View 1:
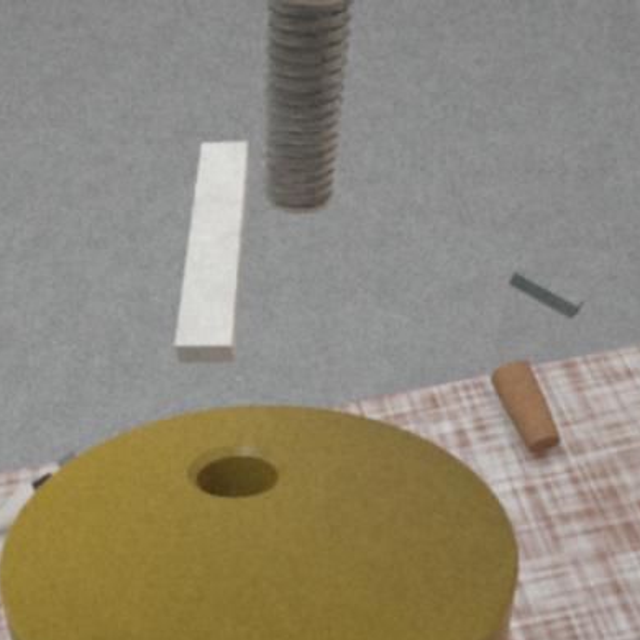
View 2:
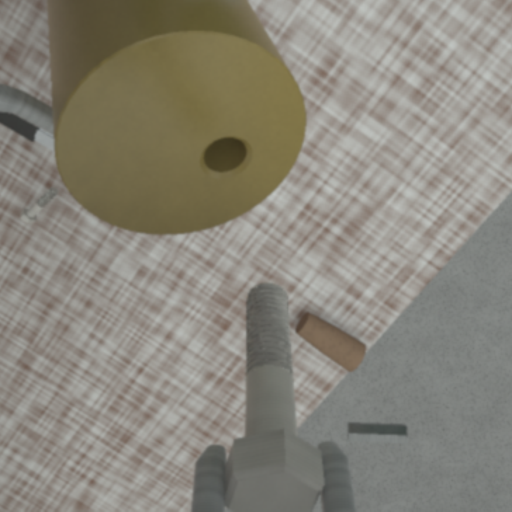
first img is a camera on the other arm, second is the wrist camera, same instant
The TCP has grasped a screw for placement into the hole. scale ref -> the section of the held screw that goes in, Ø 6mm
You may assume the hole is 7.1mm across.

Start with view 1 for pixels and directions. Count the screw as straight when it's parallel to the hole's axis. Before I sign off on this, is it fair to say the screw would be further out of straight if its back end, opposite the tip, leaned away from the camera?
No
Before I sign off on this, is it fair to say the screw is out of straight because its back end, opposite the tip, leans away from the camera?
No
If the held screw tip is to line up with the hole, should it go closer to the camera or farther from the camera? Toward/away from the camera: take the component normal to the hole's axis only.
Closer
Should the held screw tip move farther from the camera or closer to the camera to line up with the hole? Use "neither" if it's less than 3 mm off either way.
Closer
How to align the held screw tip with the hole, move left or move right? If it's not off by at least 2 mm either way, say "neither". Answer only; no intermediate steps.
Left
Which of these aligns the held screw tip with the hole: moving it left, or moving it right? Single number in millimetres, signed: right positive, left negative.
-5.6
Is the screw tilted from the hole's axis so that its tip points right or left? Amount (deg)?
3 degrees left
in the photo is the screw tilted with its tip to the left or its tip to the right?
left
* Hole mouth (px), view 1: (237, 469)
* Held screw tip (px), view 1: (296, 196)
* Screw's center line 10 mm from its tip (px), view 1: (304, 69)
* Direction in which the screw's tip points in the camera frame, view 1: [-0.03, 0.72, 0.70]
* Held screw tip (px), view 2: (267, 297)
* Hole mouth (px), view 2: (226, 158)
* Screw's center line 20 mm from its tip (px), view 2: (270, 415)
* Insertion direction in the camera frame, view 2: [-0.28, -0.64, 0.72]
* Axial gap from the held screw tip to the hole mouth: 21.8 mm
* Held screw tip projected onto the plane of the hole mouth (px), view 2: (230, 196)
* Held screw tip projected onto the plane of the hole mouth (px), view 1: (298, 431)
